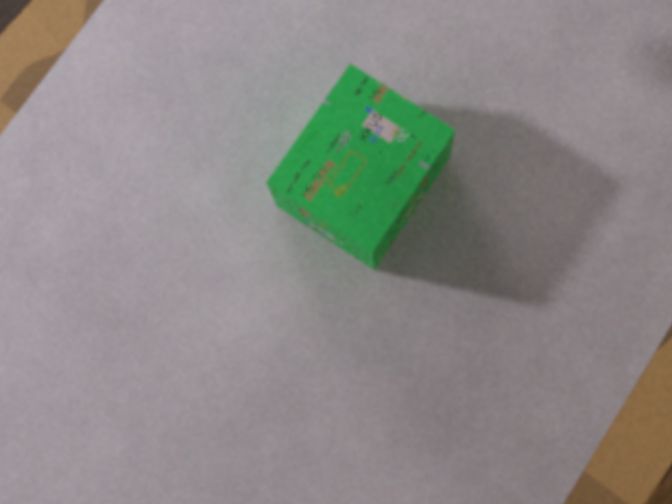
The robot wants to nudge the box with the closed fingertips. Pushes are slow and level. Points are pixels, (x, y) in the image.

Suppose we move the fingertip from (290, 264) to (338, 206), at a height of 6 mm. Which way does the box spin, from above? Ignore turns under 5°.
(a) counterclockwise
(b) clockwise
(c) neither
c

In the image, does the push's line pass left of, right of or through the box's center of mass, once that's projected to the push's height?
Through it

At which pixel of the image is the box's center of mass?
(362, 169)
